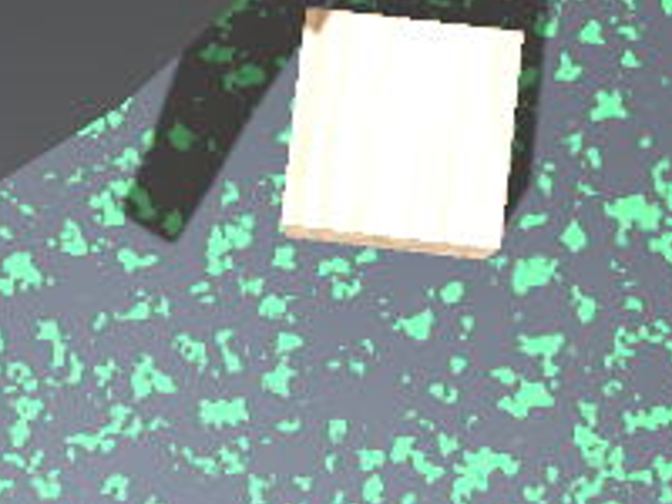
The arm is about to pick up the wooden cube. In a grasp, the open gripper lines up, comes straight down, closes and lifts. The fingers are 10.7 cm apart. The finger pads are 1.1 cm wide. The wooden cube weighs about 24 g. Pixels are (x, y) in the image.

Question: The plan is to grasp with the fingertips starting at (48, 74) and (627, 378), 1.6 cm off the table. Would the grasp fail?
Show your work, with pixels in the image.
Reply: Way in: clear.
The fingers overlap it by 1.8 cm from their tips.
They only catch its edge, so the first finger pushes it aside.
Answer: Yes
